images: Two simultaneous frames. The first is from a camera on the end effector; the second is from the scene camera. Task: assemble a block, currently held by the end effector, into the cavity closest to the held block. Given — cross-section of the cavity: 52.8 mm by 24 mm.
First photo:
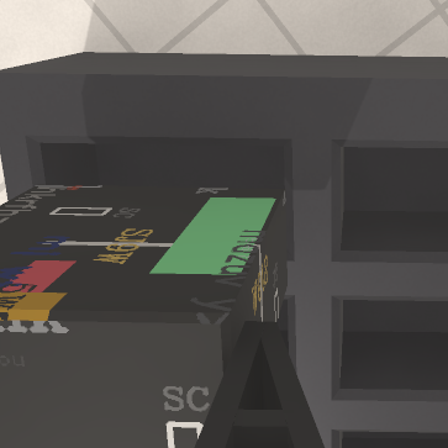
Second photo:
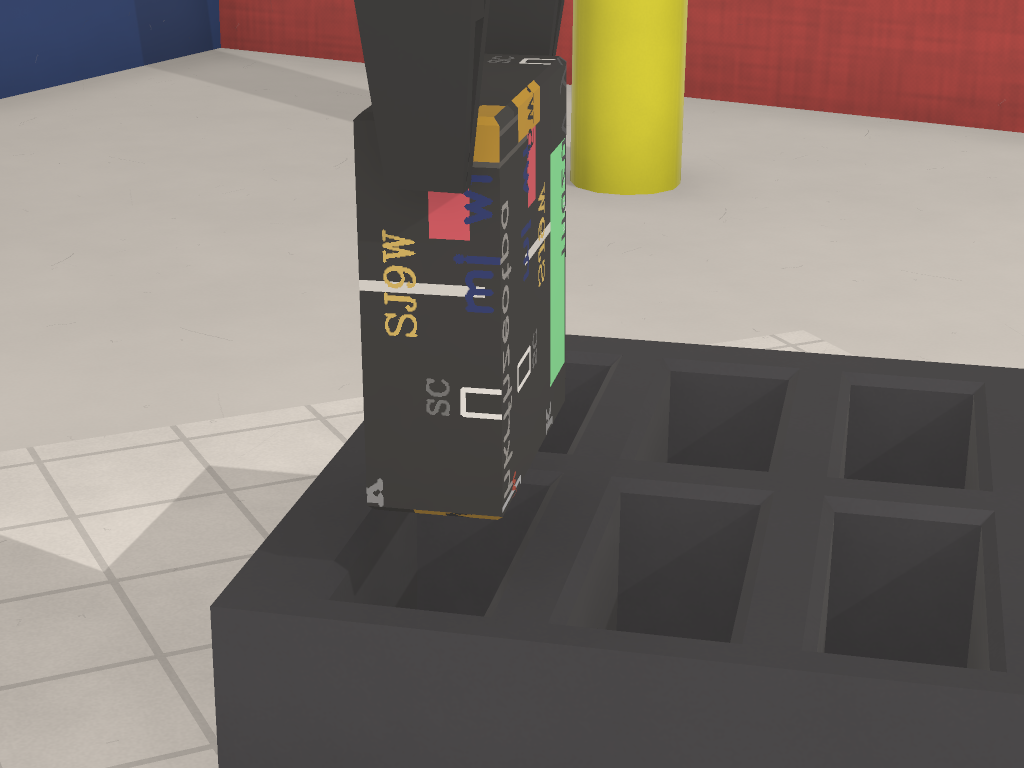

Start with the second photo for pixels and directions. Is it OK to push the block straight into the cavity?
Not yet. Shift the block 4.4 mm left and 2.5 mm to the near side. Then guide it straight in.
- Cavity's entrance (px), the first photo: [163, 200]
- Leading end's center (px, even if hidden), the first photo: [166, 234]
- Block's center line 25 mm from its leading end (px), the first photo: [126, 280]
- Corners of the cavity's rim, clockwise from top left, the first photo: [35, 144], [282, 148], [285, 252], [51, 249]
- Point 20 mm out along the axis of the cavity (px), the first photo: [136, 229]
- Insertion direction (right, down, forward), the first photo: [0.00, -0.34, 0.94]
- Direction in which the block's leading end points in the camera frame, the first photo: [0.01, -0.32, 0.95]
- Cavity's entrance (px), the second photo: [445, 529]
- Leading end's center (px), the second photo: [473, 454]
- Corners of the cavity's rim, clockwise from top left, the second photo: [416, 463], [550, 475], [481, 609], [324, 593]
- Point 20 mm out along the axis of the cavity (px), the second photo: [445, 413]
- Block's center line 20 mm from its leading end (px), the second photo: [471, 336]
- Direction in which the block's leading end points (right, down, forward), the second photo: [0.01, 0.94, 0.34]
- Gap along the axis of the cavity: 12.0 mm
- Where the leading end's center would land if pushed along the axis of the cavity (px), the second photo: [473, 523]
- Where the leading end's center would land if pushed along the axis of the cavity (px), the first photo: [181, 216]
